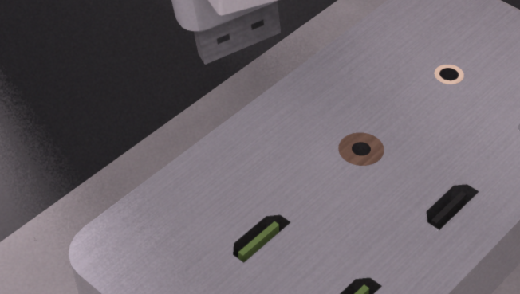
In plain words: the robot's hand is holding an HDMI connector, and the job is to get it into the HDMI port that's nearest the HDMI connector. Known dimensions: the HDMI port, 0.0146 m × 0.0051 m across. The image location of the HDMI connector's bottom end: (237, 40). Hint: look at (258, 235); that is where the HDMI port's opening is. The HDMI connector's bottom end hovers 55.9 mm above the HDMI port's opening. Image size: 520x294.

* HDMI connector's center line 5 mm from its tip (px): (234, 20)
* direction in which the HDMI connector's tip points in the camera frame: [0.08, 0.58, 0.81]
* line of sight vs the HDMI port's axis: 39 degrees
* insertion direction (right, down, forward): [0.00, 0.68, 0.74]
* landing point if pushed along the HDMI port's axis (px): (245, 246)
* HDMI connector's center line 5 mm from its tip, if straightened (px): (236, 17)
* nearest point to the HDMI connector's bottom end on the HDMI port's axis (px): (254, 30)
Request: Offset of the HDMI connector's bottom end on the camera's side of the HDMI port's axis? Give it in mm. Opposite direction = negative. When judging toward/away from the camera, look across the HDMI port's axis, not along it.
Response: +2.7
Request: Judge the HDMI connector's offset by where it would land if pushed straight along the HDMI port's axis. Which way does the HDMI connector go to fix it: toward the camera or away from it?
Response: Away from the camera, 2.7 mm.
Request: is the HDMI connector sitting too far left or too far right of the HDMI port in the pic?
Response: too far left
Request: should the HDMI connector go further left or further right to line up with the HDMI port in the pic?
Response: further right
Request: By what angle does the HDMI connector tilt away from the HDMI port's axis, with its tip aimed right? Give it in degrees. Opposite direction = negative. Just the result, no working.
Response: +5
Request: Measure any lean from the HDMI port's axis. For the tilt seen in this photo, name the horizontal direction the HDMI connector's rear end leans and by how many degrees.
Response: Left, 5°
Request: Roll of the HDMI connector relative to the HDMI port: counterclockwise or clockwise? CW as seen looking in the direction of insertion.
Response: clockwise
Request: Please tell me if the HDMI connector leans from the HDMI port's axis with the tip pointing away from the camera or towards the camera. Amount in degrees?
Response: 7 degrees away
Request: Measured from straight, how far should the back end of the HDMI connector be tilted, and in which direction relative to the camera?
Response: 7°, away from the camera
